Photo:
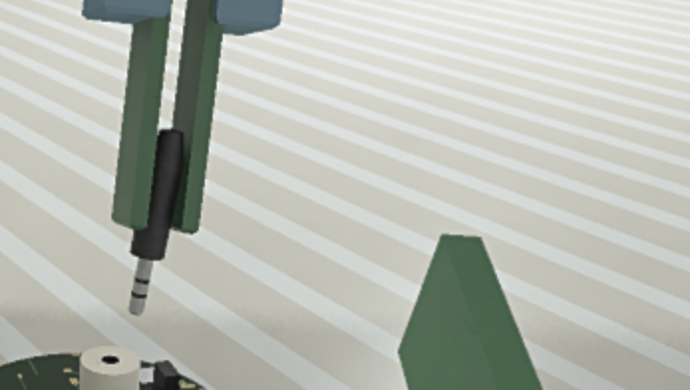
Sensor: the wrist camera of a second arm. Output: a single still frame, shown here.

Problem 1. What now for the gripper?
Tilt the gripped plug's top 7° to the left and 6° nearer to the camera, pivoting on its tip. Shift the gripped plug 5 mm to the left and 6 mm nearer to the camera. Then guide it straight in.
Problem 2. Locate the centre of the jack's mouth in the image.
(110, 360)
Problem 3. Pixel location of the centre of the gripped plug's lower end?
(135, 313)
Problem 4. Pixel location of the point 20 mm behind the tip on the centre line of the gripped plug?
(152, 228)
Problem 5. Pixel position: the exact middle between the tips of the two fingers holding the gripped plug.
(153, 228)
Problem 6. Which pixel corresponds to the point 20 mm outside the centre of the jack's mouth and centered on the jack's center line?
(114, 278)
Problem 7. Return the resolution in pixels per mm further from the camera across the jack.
2.1
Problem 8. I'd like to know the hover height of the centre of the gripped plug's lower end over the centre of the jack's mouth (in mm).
9 mm
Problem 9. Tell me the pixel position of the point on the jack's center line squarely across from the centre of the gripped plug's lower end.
(112, 324)
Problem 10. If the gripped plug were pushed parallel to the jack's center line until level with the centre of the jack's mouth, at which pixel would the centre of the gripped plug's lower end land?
(133, 348)
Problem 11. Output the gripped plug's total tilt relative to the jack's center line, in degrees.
9°
